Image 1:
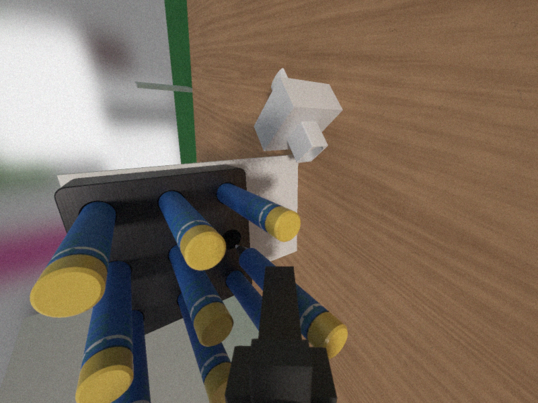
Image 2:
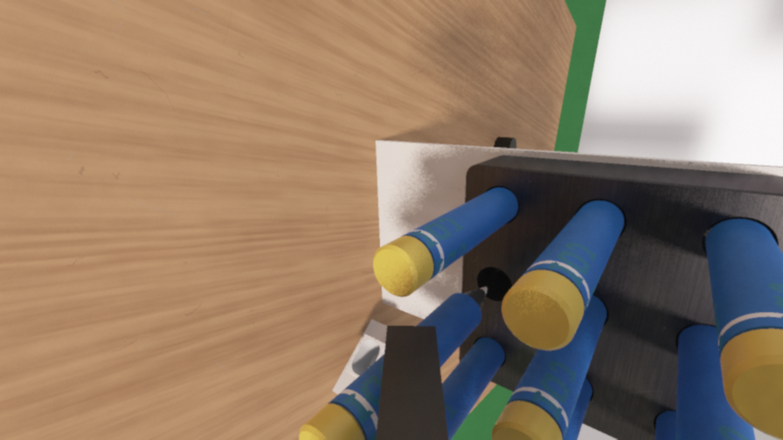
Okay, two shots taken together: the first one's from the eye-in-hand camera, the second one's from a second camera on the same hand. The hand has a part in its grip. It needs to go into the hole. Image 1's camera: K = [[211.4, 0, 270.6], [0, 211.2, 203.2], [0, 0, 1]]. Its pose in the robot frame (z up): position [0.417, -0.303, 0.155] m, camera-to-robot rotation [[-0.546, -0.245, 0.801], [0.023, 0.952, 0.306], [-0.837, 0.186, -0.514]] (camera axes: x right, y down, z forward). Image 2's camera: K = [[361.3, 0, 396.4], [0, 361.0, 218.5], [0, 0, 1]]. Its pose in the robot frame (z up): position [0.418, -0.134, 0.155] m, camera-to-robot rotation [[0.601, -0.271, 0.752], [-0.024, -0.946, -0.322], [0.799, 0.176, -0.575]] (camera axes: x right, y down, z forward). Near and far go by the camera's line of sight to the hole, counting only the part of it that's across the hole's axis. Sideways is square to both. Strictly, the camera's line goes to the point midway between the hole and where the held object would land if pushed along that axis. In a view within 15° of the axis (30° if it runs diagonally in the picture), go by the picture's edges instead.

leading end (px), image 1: x=236, y=245
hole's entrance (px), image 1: x=231, y=239
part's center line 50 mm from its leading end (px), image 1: x=270, y=278
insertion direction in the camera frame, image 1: [-0.55, -0.24, 0.80]
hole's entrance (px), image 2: x=494, y=284
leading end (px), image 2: x=485, y=288
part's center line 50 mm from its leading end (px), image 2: x=427, y=346
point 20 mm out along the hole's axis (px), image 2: x=475, y=302
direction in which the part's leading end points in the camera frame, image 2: [0.60, -0.27, 0.75]
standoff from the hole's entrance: 9 mm
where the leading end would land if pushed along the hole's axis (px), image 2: x=493, y=280
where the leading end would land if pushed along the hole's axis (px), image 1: x=231, y=241
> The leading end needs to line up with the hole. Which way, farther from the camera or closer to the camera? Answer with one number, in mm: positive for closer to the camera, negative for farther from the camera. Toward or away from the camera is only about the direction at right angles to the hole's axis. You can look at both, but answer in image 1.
2
